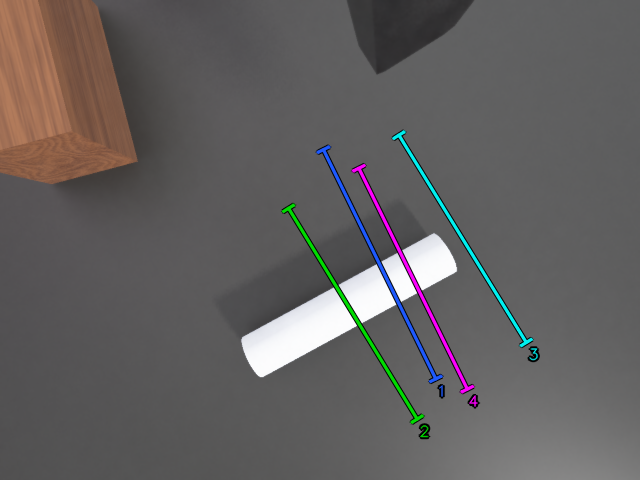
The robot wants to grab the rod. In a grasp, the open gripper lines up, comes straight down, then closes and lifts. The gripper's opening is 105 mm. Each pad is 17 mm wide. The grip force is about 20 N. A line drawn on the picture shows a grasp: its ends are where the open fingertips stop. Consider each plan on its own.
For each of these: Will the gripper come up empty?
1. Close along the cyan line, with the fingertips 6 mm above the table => Yes
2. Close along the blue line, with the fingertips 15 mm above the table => Yes
